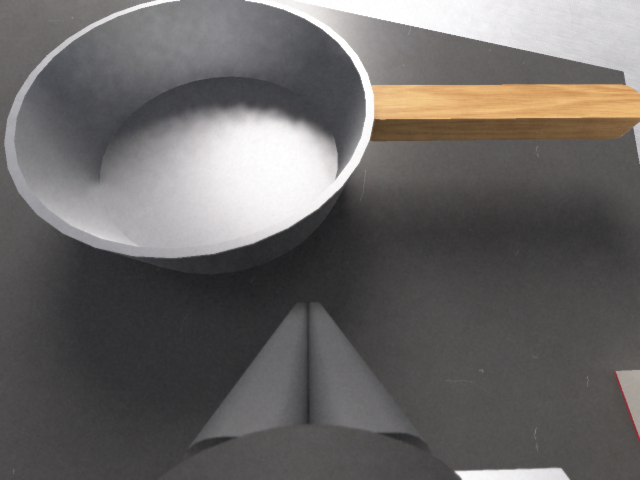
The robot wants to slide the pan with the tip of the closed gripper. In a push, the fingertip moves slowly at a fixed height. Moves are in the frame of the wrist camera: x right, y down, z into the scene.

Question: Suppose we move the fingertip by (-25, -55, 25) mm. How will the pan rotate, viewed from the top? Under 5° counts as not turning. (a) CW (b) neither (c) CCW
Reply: b

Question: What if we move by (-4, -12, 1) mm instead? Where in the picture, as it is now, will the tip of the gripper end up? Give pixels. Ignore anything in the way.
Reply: (299, 290)

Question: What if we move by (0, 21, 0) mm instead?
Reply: (308, 372)
